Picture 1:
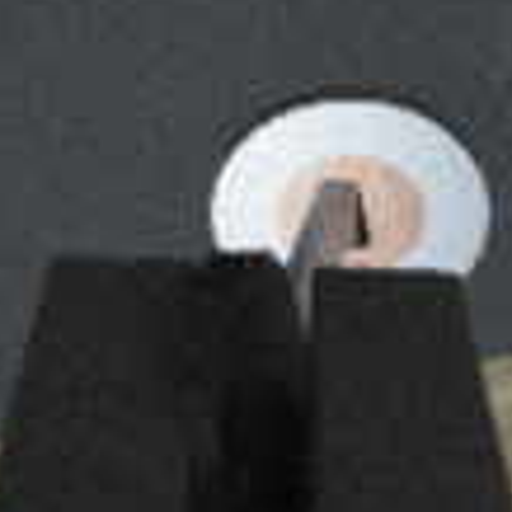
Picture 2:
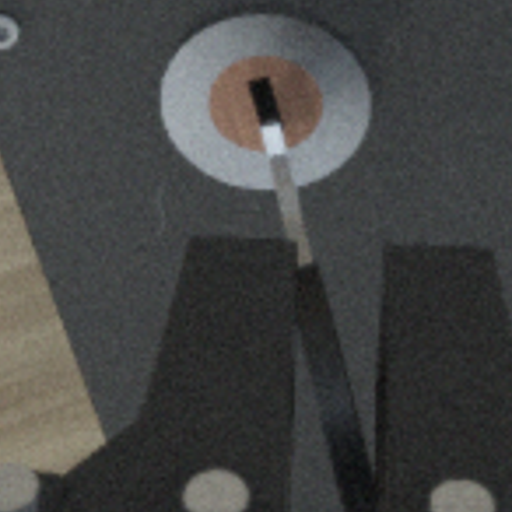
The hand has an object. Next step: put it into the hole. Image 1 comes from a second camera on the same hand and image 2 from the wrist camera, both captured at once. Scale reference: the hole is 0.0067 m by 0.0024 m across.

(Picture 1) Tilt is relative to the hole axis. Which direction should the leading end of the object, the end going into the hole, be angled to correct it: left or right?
left
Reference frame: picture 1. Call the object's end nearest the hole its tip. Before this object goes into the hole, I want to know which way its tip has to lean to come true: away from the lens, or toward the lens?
Toward the lens
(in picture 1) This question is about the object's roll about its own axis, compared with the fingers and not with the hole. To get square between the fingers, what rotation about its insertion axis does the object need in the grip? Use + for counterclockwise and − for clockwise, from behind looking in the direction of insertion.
-11°
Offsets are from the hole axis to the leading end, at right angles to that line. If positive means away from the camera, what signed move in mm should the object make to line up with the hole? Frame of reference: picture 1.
+2.3 mm
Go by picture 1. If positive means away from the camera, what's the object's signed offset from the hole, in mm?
-2.3 mm
